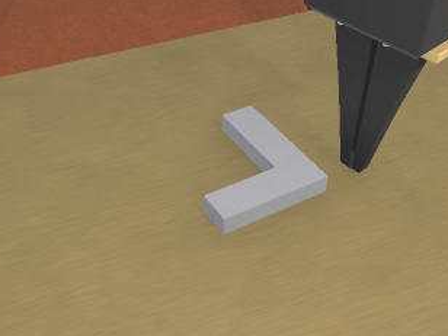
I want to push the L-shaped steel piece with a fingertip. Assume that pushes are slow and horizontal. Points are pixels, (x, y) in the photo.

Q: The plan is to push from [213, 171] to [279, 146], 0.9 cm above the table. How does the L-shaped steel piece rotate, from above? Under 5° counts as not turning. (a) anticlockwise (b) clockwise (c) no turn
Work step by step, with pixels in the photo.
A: In the photo, it goes mostly right.
The center of mass is at [264, 168].
The push's line passes above the center of mass.
Pushing right, above the center of mass, turns it clockwise.
Answer: b
